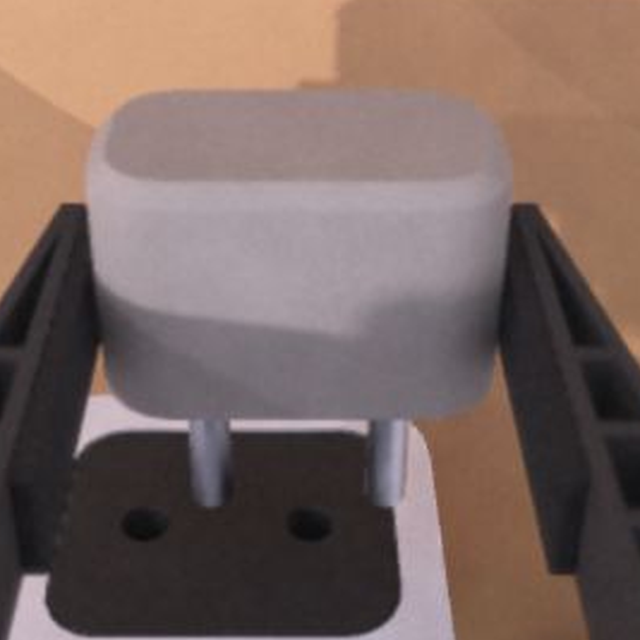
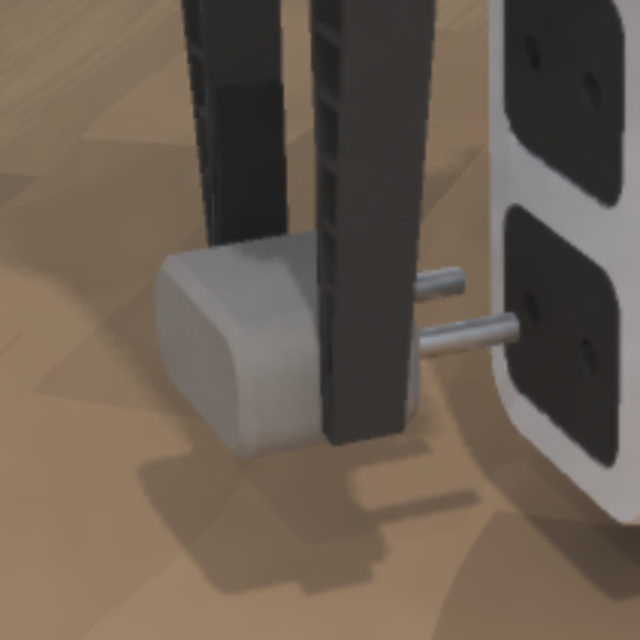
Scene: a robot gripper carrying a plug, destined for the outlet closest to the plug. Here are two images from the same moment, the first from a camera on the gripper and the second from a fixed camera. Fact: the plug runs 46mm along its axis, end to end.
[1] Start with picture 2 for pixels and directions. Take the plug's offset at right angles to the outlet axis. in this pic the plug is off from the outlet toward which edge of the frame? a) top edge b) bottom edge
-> a

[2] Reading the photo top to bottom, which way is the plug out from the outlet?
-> Toward the top

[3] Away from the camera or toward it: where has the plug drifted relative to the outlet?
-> Away from it

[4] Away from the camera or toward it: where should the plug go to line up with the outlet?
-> Toward it
